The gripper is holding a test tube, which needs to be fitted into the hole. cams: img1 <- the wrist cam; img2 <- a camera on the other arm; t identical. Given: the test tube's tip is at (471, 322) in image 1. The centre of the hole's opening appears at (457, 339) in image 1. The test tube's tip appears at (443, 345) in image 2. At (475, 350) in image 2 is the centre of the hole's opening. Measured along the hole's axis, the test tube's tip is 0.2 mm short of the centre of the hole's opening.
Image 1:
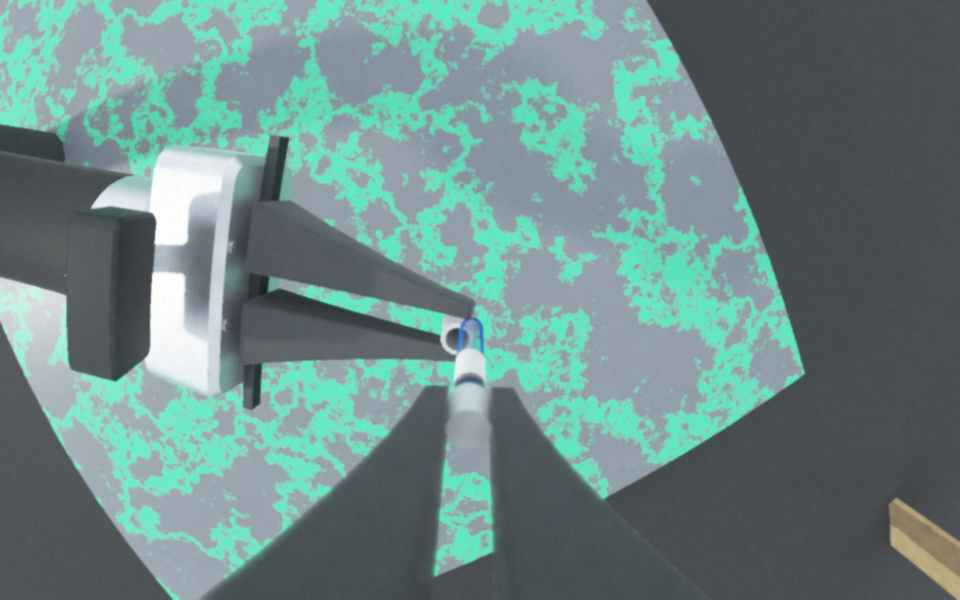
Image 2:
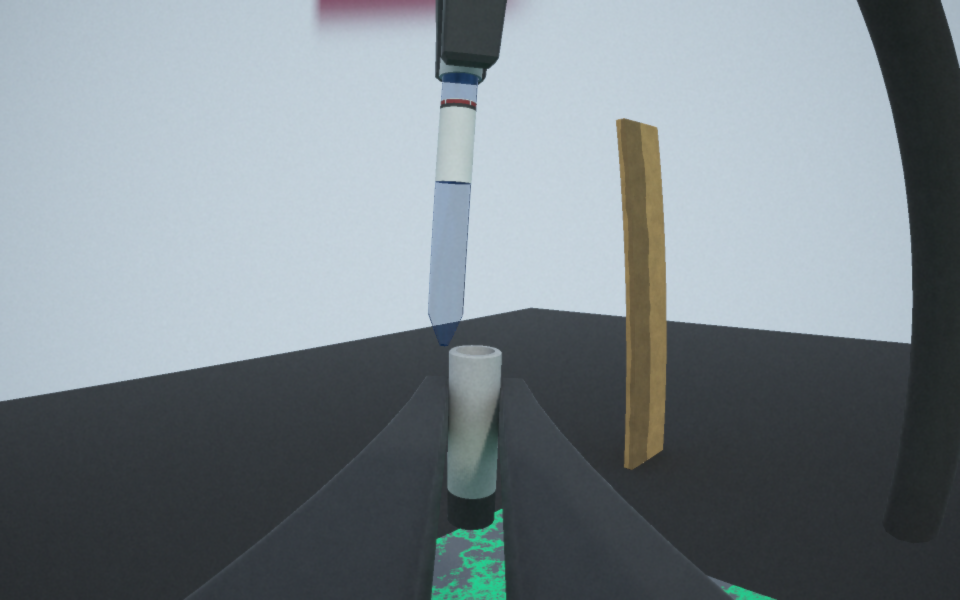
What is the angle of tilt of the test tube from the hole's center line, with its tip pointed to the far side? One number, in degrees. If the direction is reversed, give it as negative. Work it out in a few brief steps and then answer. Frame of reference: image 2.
Tip at (443, 345)
50 mm back along its center line: (455, 142)
If it were straight, that would be at (449, 142)
The difference has a component of 0.6 px to the near side
At about 0.74 px/mm, that's 0.6 / 0.74 = 0.8 mm
Its tail end leans asin(0.8 / 50) = 1° that way, so its tip points to the far side
Answer: 1
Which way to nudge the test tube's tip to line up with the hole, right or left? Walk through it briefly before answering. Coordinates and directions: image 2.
Tip at (443, 345), hole at (475, 350)
Gap along the axis ≈ 0.2 mm
Pushed straight in, it lands at (443, 345)
Its miss has a component of 31.8 px left
Scale that way ≈ 4.08 px/mm
Offset = 31.8 / 4.08 = 7.8 mm
Answer: right
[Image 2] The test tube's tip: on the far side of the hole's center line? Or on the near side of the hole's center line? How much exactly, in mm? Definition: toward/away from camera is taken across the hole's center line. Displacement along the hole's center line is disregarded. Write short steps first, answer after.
Image 2: tip at (443, 345), hole at (475, 350)
Image 1: tip at (471, 322), hole at (457, 339)
Let g be the gap along the axis, d the offset away from image 2's camera, and s the offset to the right in image 2
s ≈ -7.8 mm
In image 2 it looks 1.1 mm out along the axis: 0.97 g + 0.22 d + 0.01 s = 1.1
In image 1 it looks 5.1 mm across the axis (right is positive): 0.99 d - 0.11 s = 5.1
Solving: g = 0.2 mm, d = 4.3 mm
Answer: 4.3 mm to the far side
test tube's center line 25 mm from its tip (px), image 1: (471, 345)
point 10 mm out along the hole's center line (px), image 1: (457, 347)
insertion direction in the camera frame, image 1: [-0.03, -0.24, 0.97]
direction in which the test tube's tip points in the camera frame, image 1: [-0.01, -0.27, 0.96]
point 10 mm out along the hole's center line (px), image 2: (476, 309)
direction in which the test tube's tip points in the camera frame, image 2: [-0.06, 0.99, 0.14]
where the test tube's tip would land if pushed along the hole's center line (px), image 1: (471, 321)
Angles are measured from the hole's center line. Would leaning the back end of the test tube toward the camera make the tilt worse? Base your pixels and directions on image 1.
No
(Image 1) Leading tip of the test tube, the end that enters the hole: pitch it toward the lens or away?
Away
